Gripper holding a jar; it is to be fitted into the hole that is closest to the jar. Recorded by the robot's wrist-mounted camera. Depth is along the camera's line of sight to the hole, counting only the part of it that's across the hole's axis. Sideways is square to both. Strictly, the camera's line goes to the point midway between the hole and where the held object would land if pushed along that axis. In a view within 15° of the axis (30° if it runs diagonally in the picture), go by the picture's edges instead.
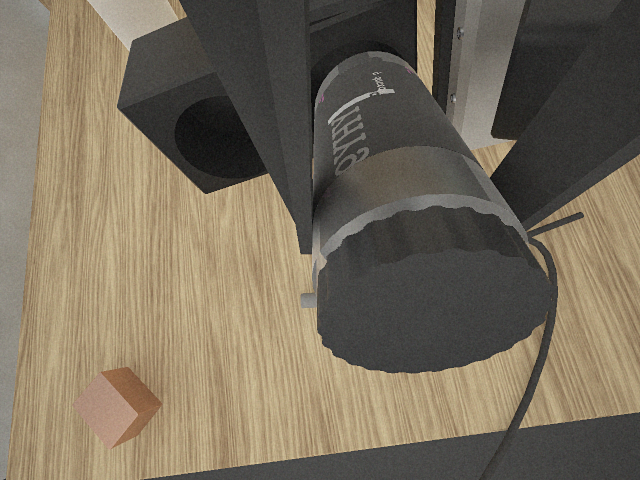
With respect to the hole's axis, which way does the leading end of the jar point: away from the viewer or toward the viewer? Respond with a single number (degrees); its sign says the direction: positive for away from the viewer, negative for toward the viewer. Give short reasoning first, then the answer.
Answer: If it were straight, the jar would be seen about 41° from end-on
It's seen about 24° from end-on
Its rear end leans 41 - 24 = 17° toward the viewer, so its leading end points away from the viewer
=> 17
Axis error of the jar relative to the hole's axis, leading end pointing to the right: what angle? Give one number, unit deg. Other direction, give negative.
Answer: 2
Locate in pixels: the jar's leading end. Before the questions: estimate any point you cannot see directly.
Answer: x=368, y=110
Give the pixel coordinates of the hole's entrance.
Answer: x=354, y=99
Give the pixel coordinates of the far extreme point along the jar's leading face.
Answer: x=382, y=151
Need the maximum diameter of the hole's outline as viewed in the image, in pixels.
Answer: 118 px
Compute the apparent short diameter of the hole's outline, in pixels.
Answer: 93 px
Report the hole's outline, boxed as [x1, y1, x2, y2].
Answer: [299, 40, 409, 142]
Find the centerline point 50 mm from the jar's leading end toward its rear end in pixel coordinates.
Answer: x=382, y=162
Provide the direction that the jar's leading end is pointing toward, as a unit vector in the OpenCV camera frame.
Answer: [-0.01, -0.70, 0.72]
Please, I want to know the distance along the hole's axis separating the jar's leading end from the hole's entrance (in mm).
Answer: 12.3 mm
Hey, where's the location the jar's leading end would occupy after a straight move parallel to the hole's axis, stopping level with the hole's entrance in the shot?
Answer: x=362, y=95
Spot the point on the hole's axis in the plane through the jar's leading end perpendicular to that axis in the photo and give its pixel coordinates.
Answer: x=360, y=114
